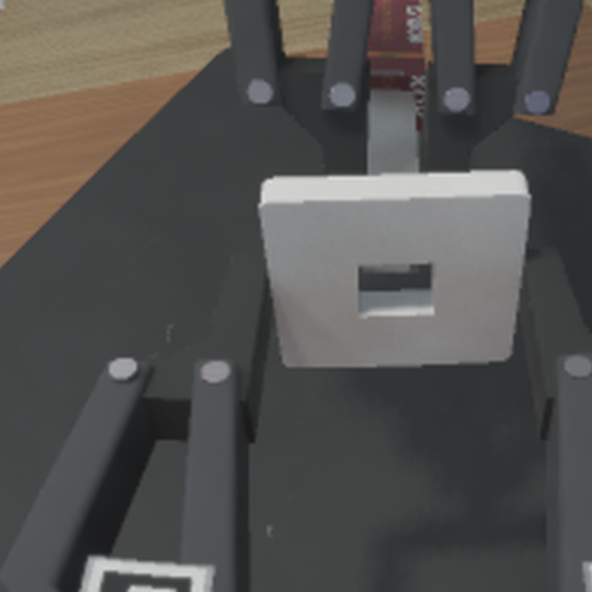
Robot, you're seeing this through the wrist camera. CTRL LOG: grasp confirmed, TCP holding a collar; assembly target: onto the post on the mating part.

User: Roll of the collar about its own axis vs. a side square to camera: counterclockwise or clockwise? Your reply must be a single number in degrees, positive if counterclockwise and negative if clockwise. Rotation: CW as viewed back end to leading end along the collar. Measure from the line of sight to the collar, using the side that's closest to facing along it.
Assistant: -1

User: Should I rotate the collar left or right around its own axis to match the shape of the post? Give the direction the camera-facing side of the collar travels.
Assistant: right

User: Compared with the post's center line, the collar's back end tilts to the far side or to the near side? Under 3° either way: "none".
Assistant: far side

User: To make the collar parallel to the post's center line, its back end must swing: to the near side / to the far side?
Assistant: near side

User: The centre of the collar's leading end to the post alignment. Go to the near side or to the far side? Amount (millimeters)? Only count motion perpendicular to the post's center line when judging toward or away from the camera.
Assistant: 0 mm
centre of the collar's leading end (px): (395, 265)
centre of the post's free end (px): (392, 258)
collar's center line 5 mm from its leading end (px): (396, 285)
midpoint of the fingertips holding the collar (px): (395, 274)
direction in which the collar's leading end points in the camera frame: [0.00, -0.58, 0.82]
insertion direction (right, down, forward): [0.02, -0.51, 0.86]
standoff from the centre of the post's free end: 2 mm
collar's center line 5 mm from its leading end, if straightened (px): (395, 283)
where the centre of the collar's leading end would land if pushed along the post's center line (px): (395, 257)
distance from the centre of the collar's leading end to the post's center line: 1 mm
